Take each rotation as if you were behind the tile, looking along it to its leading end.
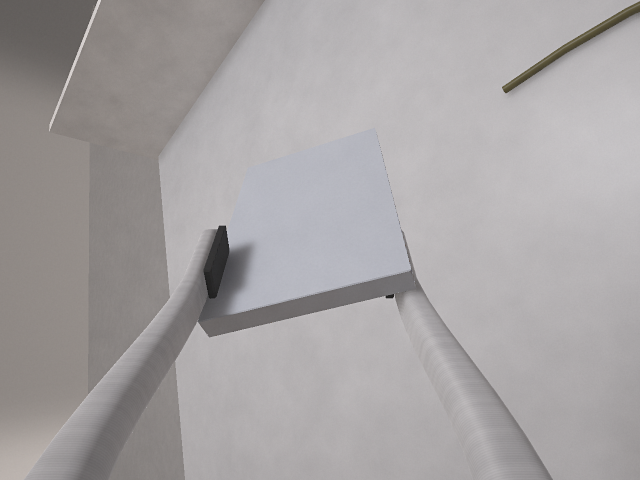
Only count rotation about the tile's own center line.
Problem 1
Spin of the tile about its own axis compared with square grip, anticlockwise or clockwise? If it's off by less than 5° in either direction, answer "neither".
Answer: Anticlockwise
